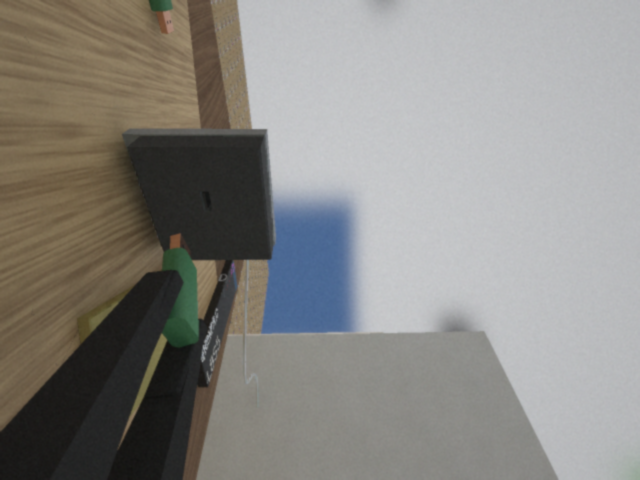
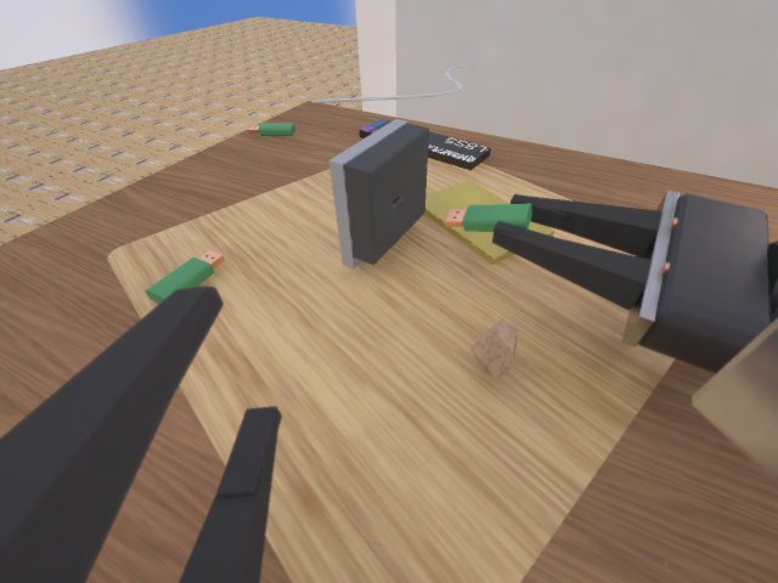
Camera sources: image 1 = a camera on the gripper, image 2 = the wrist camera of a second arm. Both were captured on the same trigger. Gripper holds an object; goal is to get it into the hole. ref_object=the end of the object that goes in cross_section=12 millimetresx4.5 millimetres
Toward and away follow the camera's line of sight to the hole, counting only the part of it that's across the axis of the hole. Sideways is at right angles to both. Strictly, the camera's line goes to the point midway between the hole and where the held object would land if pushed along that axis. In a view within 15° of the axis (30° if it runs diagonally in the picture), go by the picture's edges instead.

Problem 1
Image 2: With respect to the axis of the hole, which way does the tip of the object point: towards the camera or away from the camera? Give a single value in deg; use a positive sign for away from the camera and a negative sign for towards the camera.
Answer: 3

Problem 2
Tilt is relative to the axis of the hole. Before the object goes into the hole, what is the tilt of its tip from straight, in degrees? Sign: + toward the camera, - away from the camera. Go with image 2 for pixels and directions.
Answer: -3°

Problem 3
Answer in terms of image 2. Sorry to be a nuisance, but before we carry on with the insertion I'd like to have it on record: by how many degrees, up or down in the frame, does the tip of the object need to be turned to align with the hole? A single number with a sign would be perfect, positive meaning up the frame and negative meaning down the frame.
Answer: +16°

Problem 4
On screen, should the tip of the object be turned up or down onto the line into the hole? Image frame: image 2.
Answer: up

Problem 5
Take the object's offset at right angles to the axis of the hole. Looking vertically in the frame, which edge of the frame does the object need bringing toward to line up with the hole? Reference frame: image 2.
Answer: The top edge

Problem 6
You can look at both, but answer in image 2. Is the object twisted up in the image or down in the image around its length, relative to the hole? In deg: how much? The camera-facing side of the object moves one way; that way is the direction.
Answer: 8° down

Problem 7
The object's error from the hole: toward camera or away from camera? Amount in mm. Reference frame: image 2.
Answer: Away from camera, 4.1 mm.

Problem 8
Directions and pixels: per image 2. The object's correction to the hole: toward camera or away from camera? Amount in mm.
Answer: Toward camera, 4.1 mm.
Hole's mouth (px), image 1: (206, 201)
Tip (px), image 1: (180, 243)
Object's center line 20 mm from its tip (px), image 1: (180, 275)
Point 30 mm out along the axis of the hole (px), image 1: (190, 234)
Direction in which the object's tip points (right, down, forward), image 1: [-0.28, -0.65, 0.70]
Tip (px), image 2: (448, 218)
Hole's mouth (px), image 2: (397, 200)
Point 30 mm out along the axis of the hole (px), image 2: (440, 213)
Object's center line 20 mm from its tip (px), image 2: (480, 218)
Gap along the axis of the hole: 34.0 mm
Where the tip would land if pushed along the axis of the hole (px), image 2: (399, 203)
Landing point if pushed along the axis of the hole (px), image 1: (200, 205)

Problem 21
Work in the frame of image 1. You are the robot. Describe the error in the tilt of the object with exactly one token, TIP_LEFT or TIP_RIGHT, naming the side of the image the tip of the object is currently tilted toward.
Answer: TIP_LEFT

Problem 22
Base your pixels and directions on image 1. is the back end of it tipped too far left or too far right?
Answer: right

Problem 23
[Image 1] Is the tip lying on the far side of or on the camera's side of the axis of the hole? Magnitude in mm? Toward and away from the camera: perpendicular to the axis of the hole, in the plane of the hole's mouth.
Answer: 4.0 mm to the far side

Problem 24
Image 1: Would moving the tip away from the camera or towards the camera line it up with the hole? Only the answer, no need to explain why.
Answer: Towards
